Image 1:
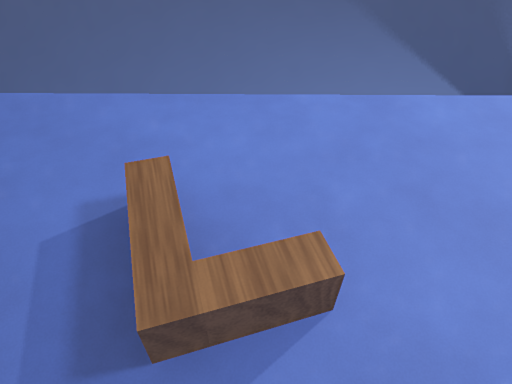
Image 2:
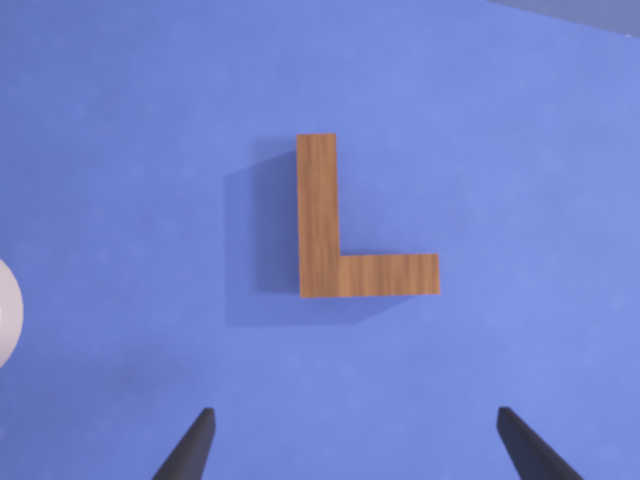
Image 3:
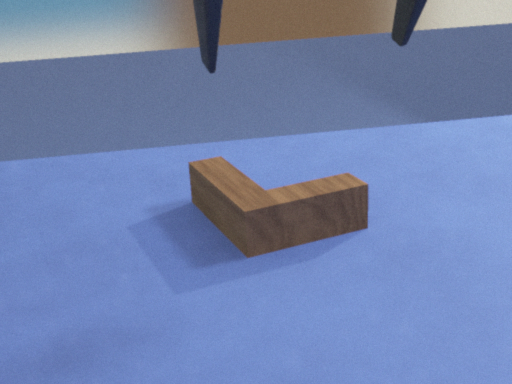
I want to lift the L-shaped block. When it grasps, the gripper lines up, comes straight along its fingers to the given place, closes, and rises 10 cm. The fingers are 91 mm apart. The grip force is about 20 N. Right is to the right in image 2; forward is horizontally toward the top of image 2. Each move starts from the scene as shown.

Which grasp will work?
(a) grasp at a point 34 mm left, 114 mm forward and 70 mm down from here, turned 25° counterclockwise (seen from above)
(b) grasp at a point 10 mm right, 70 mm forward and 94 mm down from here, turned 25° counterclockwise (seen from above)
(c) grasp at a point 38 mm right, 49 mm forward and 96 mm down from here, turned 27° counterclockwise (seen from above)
(b)

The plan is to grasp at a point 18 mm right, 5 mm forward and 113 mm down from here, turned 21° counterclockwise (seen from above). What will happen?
A finger hits the table on the way in.

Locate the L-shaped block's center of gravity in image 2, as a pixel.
(343, 238)

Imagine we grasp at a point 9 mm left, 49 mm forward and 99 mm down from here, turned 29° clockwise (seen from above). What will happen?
It slips out as the fingers close.

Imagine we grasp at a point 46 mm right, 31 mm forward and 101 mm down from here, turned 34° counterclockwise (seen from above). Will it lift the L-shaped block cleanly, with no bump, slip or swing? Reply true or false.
false

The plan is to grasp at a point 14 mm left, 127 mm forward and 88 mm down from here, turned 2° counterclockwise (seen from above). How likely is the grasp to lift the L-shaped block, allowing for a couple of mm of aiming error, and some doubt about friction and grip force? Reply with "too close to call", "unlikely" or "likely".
too close to call
